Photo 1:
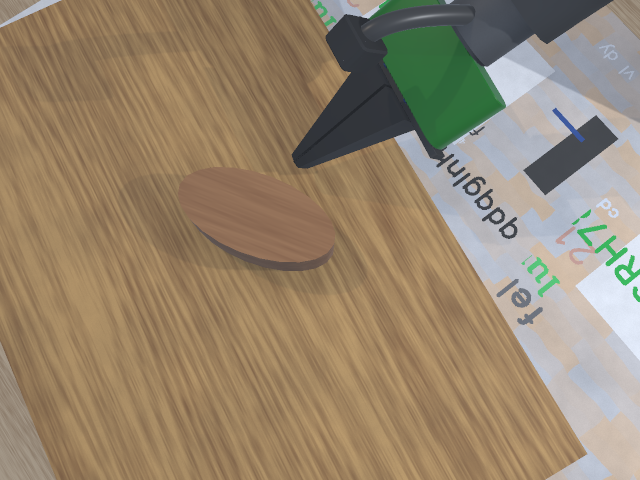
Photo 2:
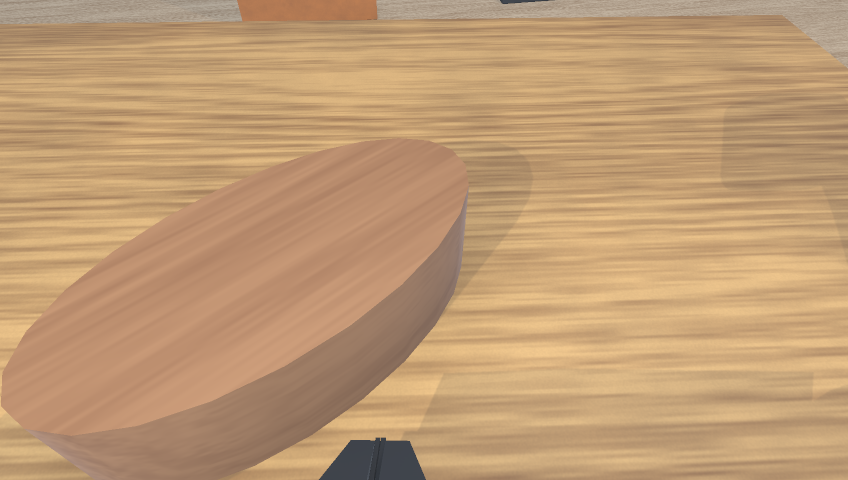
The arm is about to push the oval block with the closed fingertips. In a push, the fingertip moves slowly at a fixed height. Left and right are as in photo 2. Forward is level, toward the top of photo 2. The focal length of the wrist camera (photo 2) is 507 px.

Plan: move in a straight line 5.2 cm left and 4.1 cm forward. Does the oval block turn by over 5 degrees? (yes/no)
yes
